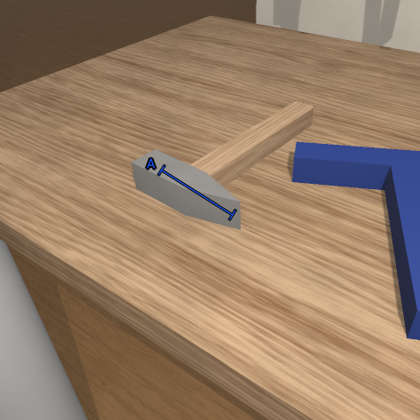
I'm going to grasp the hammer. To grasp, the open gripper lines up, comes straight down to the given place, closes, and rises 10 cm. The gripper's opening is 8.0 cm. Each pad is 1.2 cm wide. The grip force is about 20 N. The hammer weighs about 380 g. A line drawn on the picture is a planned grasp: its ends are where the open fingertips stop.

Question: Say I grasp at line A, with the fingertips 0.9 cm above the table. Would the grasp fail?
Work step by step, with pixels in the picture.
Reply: Open fingertips: (161, 170) and (232, 214)
Way in: a finger hits the hammer at (162, 152).
Answer: Yes.
